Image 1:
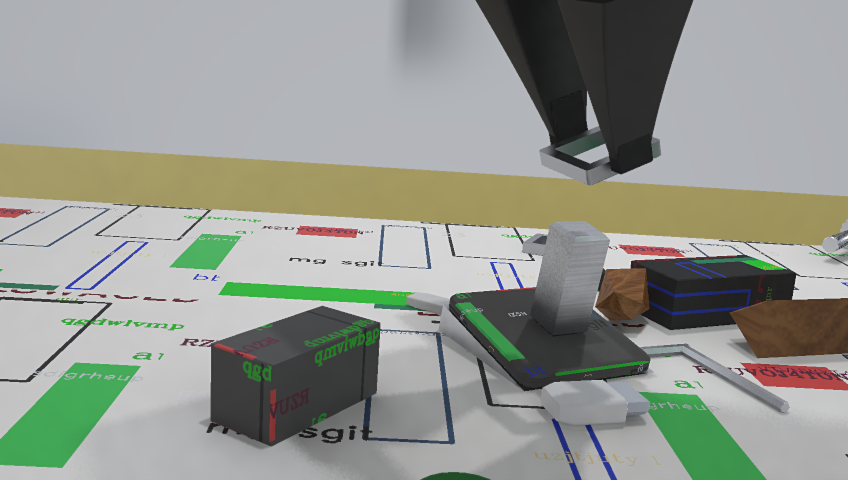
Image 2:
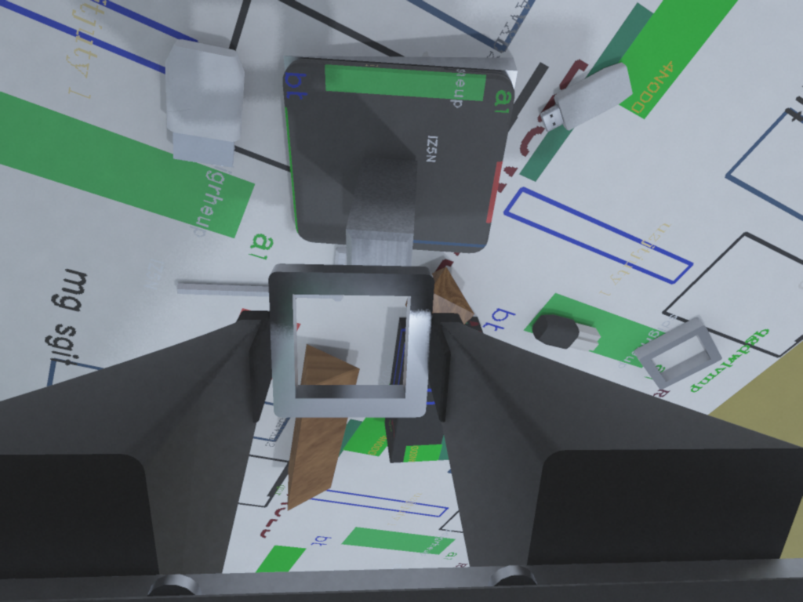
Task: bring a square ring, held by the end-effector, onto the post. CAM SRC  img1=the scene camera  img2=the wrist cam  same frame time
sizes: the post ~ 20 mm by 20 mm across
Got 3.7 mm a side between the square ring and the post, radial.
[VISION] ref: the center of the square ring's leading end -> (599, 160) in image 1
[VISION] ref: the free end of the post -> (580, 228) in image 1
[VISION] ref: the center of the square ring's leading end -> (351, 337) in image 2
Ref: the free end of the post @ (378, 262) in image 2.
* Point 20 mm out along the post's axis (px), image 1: (590, 187)
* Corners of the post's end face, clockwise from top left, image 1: (556, 222), (584, 220), (605, 234), (576, 236)
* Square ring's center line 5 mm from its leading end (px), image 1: (598, 149)
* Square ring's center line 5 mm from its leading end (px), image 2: (351, 345)
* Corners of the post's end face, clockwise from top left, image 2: (351, 238), (406, 242), (403, 285), (351, 281)
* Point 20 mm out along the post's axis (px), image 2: (372, 305)
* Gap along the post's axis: 34.5 mm
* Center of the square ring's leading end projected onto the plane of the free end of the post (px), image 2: (365, 257)
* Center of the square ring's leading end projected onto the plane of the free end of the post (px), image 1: (582, 232)
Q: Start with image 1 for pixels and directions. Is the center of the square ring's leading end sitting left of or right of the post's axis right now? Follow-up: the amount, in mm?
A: Right, 1.3 mm
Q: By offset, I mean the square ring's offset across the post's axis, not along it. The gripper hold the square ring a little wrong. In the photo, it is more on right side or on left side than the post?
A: Right side
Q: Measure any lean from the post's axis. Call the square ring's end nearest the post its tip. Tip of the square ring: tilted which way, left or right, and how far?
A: 20° to the right
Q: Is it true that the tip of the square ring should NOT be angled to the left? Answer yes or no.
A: no
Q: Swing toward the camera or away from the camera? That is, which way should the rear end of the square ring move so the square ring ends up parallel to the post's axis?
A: Away
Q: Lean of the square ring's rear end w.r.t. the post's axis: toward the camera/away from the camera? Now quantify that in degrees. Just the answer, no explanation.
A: Toward, 9 deg
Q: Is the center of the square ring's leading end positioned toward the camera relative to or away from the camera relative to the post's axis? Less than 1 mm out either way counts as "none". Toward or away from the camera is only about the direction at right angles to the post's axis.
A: Toward
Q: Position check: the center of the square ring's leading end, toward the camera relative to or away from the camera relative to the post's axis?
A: Toward
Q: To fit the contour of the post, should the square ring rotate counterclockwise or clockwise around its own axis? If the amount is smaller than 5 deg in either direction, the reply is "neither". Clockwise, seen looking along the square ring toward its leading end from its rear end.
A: neither
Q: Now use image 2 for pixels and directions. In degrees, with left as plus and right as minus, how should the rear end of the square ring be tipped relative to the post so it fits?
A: +4°
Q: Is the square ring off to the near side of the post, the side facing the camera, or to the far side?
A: near
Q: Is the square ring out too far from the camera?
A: No
